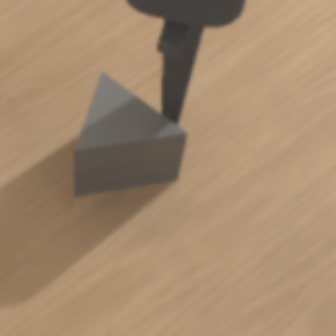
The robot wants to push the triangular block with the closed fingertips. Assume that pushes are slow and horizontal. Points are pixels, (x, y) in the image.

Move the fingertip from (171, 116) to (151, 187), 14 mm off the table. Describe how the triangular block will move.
It slides, and turns clockwise by about 45° (seen from above).
